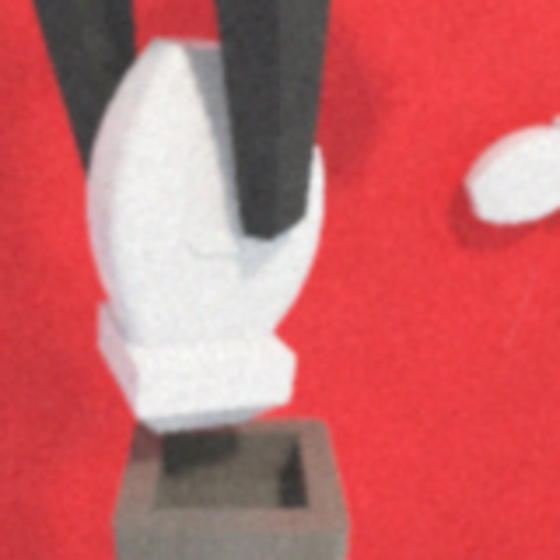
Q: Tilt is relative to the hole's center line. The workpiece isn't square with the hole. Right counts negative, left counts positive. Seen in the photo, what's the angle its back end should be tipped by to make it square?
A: 5.7°
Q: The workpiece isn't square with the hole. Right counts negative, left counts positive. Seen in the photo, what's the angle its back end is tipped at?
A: -5.7°
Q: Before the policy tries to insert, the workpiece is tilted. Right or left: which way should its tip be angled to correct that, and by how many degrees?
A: Right, 5.7 degrees
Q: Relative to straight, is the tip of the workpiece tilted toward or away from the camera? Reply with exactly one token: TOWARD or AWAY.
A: AWAY
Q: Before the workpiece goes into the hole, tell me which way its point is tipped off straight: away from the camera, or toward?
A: Away
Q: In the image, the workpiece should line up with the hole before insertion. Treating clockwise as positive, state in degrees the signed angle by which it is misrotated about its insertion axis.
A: -21.7°
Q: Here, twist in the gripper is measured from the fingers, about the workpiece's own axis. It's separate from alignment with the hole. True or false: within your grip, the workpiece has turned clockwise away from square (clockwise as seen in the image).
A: True
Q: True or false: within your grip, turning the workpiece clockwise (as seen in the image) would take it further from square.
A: True
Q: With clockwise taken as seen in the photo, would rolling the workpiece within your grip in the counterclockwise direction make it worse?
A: No
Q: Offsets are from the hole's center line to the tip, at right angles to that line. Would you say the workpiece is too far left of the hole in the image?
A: Yes
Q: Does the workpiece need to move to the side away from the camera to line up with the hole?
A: No
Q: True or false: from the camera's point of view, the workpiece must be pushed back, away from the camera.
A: False
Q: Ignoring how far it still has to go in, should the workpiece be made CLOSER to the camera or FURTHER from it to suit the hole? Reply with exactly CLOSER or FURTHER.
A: CLOSER
